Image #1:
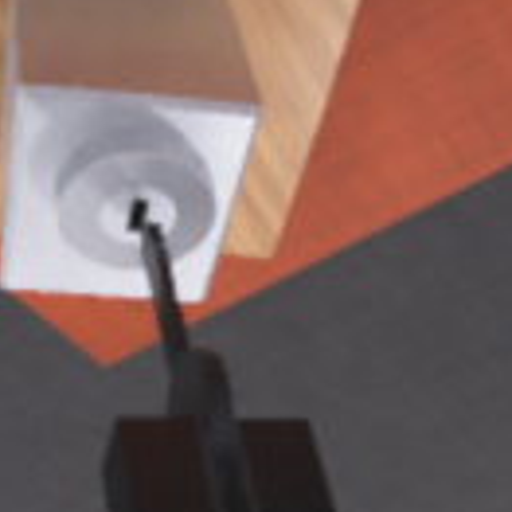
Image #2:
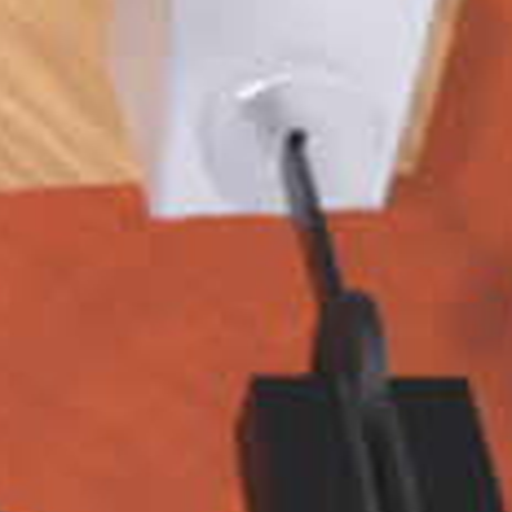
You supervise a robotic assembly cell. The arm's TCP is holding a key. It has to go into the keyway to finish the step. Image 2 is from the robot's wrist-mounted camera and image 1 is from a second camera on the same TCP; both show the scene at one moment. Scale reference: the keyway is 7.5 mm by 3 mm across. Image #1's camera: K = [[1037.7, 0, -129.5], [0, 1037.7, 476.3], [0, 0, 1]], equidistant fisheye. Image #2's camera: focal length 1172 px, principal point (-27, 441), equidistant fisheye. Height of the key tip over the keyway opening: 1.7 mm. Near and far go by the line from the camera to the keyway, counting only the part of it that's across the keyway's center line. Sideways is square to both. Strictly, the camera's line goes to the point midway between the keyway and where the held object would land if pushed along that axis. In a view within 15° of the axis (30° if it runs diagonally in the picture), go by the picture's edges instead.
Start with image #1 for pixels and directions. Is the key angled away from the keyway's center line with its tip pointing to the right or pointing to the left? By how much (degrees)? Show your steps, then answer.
Tip at (147, 226)
30 mm back along its center line: (182, 361)
If it were straight, that would be at (164, 367)
The difference has a component of 18.6 px to the right
At about 6.69 px/mm, that's 18.6 / 6.69 = 2.8 mm
Its rear end leans asin(2.8 / 30) = 5° that way, so its tip points to the left
Answer: 5° left
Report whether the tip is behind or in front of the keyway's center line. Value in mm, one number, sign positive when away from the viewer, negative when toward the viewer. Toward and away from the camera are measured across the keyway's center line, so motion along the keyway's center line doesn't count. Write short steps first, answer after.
Image #1: tip at (147, 226), keyway at (137, 216)
Image #2: tip at (288, 152), keyway at (294, 148)
Let g be the gap along the axis, d the offset away from image #1's camera, and s the offset to the right in image #1
s ≈ 1.4 mm
In image #1 it looks 1.9 mm out along the axis: 0.69 g + 0.73 d = 1.9
In image #2 it looks 0.1 mm out along the axis: 0.67 g - 0.72 d - 0.16 s = 0.1
Solving: g = 1.6 mm, d = 1.1 mm
Answer: 1.1
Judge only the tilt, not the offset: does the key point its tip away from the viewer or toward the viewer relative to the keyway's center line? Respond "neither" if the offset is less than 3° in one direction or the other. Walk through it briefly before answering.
If it were straight, the key would be seen about 44° from end-on
It's seen about 43° from end-on
Its rear end leans 44 - 43 = 1° toward the viewer, so its tip points away from the viewer
Answer: neither
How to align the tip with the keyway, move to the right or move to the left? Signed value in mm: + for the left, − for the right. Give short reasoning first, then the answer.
Tip at (147, 226), keyway at (137, 216)
Gap along the axis ≈ 1.7 mm
Pushed straight in, it lands at (146, 219)
Its miss has a component of 8.5 px to the right
Scale that way ≈ 5.93 px/mm
Offset = 8.5 / 5.93 = 1.4 mm
Answer: 1.4
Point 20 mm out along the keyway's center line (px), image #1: (148, 304)
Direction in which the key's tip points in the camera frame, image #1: [0.00, -0.82, 0.57]
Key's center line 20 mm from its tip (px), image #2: (314, 248)
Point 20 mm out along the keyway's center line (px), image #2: (334, 238)
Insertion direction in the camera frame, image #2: [-0.08, -0.79, 0.61]
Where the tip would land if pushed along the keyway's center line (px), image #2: (285, 145)
